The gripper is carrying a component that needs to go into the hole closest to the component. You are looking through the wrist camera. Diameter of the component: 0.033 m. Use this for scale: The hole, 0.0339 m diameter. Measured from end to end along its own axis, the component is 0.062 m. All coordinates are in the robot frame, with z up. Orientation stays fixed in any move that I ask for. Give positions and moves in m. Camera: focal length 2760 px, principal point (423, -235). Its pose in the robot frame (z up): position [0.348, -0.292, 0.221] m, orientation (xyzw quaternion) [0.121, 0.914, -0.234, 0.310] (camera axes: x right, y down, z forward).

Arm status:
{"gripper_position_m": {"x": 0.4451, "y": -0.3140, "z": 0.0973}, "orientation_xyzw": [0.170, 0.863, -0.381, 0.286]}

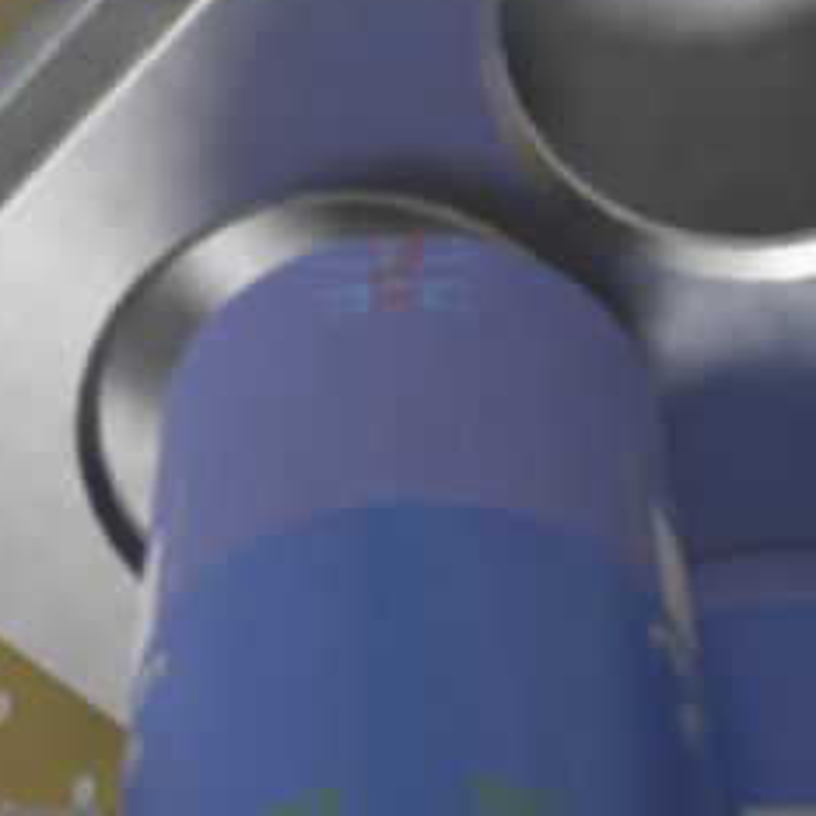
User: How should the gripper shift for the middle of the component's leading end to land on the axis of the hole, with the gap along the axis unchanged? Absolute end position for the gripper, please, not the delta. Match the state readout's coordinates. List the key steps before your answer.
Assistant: Now at {"x": 0.4451, "y": -0.3140, "z": 0.0973}
Move by {"x": 0.0041, "y": 0.0009, "z": 0.0016}
x: 0.4451 + 0.0041 = 0.4492
y: -0.3140 + 0.0009 = -0.3131
z: 0.0973 + 0.0016 = 0.0989
Answer: {"x": 0.4492, "y": -0.3131, "z": 0.0989}
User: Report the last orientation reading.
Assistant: [0.170, 0.863, -0.381, 0.286]
